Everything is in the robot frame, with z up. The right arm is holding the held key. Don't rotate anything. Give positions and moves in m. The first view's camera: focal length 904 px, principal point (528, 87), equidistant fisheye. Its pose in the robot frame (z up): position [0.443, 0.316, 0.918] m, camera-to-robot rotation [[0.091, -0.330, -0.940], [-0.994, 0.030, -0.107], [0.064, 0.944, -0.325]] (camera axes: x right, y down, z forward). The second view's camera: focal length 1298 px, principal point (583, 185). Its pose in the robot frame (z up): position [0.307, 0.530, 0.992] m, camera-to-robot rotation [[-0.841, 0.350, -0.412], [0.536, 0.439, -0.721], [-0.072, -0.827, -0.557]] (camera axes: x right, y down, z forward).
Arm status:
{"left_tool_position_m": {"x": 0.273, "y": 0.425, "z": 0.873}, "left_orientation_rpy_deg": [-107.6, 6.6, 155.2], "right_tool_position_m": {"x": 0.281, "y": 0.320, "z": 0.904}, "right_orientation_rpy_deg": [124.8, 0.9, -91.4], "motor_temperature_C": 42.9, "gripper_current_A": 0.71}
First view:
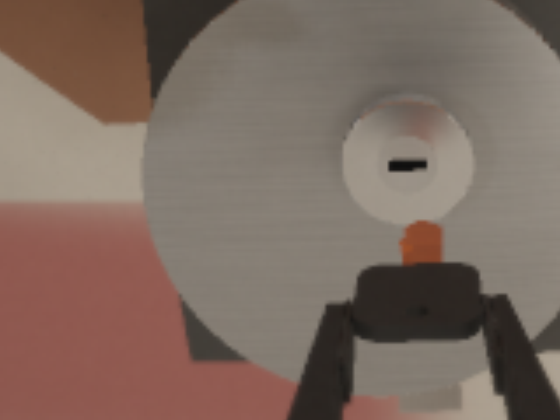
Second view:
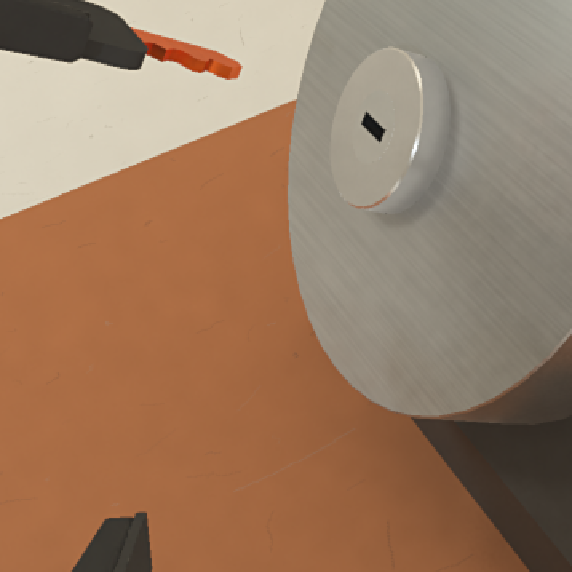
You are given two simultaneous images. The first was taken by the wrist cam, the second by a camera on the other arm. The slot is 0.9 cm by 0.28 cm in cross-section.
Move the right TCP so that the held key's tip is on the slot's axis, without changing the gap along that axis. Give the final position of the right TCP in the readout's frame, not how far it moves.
{"x": 0.283, "y": 0.323, "z": 0.901}
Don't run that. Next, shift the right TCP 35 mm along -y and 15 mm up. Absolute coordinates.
{"x": 0.281, "y": 0.285, "z": 0.919}
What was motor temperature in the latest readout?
42.9 C
